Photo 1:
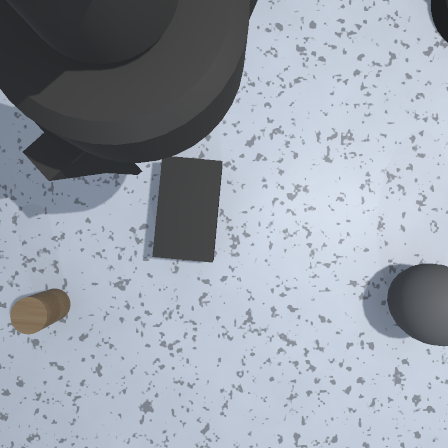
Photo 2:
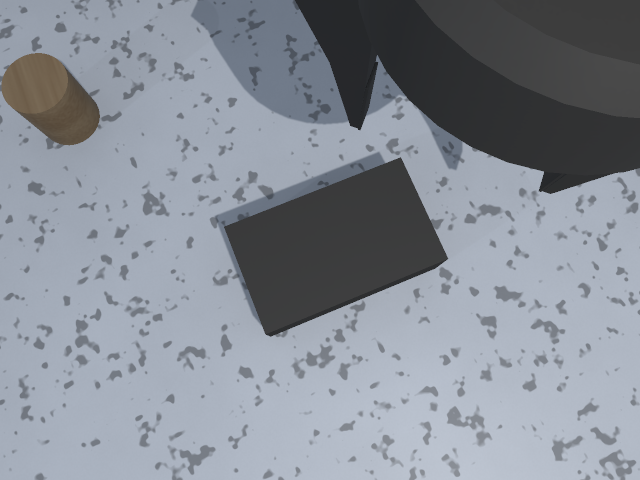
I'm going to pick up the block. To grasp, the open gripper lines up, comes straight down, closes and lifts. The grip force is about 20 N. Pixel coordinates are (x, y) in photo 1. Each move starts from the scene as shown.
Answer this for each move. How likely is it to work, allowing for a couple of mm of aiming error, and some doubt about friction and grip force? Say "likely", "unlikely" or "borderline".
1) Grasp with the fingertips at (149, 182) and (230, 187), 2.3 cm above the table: borderline
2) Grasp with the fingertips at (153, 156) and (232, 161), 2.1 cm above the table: likely
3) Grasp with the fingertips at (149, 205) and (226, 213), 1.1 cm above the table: likely
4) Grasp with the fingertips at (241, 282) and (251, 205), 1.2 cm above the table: unlikely
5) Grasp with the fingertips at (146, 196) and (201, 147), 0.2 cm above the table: unlikely
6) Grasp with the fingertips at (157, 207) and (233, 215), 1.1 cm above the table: likely
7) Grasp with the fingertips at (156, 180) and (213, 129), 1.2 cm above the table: unlikely
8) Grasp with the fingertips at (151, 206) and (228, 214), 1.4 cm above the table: likely
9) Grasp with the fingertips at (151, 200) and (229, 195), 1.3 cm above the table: likely
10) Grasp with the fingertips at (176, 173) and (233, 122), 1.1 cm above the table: unlikely
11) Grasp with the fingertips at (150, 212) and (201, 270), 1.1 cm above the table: unlikely
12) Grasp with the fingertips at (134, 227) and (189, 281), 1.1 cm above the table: unlikely
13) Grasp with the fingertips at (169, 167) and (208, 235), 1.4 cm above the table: unlikely
